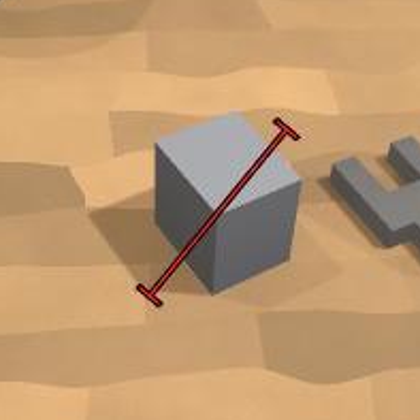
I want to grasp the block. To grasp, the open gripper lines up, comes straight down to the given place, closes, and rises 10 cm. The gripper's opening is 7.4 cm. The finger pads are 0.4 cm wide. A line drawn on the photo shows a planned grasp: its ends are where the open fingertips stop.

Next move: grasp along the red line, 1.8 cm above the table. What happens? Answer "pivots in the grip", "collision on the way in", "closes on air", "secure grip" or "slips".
secure grip
